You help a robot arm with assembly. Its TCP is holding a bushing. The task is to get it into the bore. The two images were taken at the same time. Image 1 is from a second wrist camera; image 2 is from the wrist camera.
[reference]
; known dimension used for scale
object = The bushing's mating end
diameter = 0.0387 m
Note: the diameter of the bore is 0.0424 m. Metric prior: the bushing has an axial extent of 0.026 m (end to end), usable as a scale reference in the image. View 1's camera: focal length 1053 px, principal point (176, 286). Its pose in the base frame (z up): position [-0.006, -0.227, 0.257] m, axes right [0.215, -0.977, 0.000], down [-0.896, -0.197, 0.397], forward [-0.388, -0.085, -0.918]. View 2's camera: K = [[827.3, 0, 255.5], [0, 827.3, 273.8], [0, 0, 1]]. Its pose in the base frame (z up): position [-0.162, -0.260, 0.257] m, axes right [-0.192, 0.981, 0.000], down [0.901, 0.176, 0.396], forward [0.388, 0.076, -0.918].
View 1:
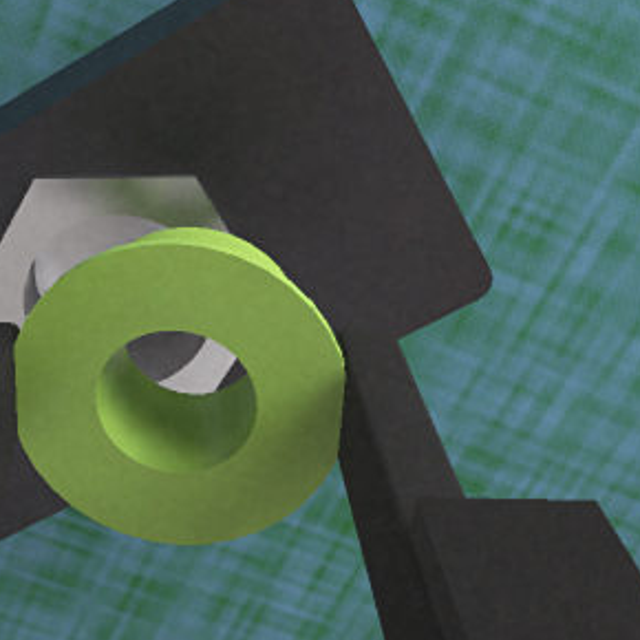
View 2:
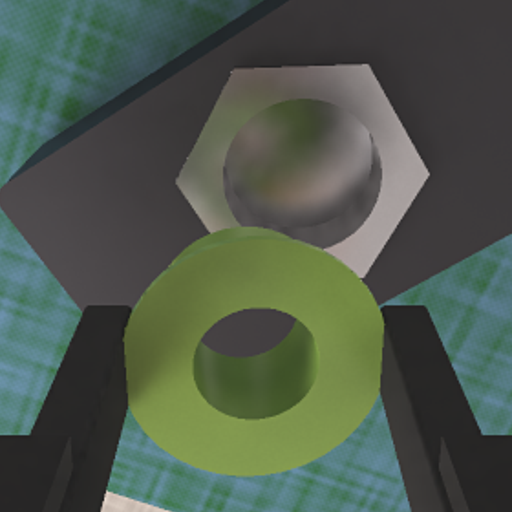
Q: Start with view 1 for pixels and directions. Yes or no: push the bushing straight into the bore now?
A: No. Tilt the bushing's rear end 6.4° to the right, pivoting on its leading end. Move the bushing 14.5 mm to the left and 16.7 mm away from the viewer. Then slide it straight in.
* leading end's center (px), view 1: (192, 331)
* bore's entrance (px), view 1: (119, 305)
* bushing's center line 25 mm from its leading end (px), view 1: (176, 401)
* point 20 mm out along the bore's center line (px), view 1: (114, 345)
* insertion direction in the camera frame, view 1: [0.00, -0.40, 0.92]
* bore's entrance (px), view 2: (302, 178)
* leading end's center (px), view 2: (243, 308)
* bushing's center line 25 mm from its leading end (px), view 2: (256, 363)
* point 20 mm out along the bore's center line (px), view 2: (306, 202)
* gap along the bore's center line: 45.9 mm
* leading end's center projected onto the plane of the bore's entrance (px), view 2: (245, 235)
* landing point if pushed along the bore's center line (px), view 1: (189, 238)
